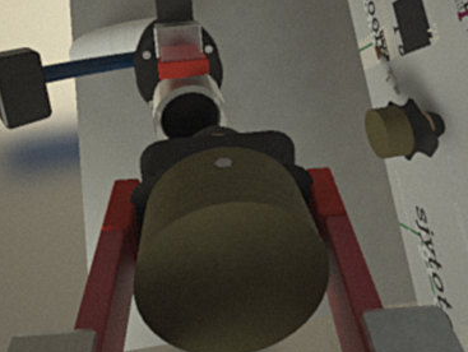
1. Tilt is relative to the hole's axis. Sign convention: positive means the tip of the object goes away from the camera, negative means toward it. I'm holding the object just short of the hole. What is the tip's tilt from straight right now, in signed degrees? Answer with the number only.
3

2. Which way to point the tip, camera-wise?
Toward the camera.

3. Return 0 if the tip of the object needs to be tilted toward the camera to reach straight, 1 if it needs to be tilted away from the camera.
0

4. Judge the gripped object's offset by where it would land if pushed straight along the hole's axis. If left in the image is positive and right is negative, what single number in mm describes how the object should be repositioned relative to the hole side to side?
+7.9 mm

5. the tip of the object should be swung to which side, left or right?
left

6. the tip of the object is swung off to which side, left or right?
right

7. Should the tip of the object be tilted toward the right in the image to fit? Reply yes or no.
no
